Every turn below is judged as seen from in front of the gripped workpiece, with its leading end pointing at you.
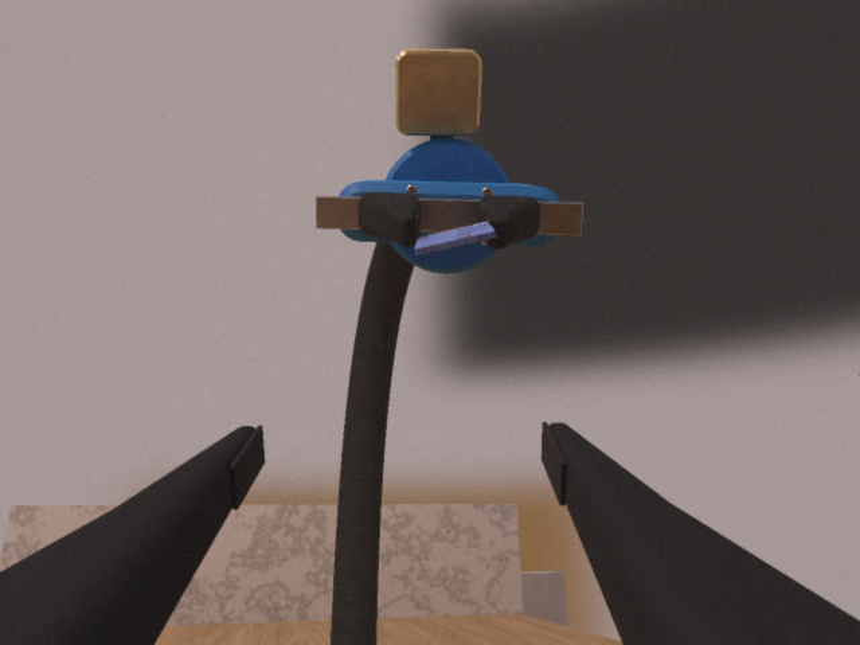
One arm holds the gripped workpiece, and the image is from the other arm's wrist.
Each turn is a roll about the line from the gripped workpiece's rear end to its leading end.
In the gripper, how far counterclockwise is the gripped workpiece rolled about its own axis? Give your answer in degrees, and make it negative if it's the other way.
14
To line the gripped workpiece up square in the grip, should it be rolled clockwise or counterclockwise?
Clockwise
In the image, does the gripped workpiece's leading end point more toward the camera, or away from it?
Toward
